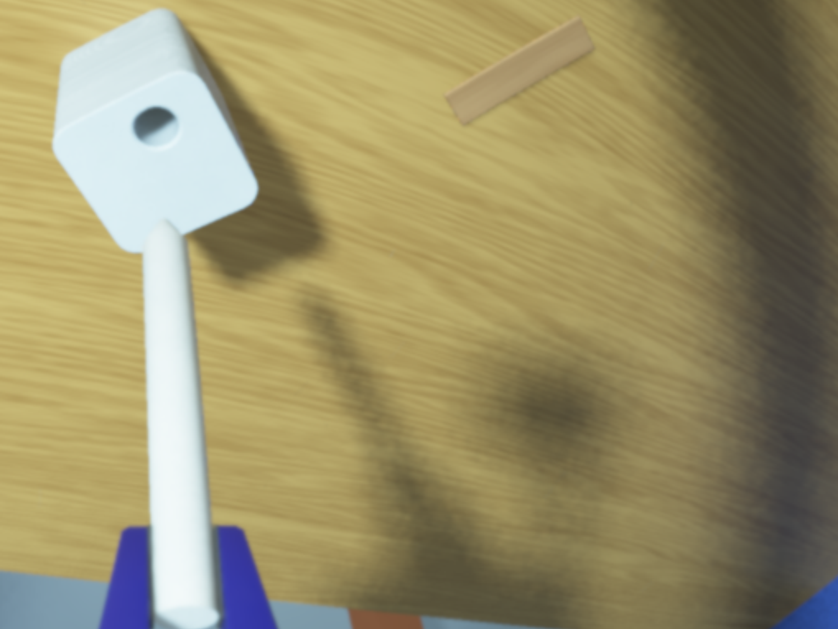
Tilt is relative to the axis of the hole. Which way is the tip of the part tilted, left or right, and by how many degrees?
Right, 3 degrees
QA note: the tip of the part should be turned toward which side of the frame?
Left
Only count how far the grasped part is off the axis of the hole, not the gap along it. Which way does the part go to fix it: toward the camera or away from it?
Toward the camera, 11 mm.
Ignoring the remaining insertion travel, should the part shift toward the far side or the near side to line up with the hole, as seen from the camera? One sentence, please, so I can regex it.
It should shift toward the near side.
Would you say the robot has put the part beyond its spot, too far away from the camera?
Yes
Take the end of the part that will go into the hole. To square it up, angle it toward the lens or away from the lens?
Away from the lens
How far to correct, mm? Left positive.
-2 mm
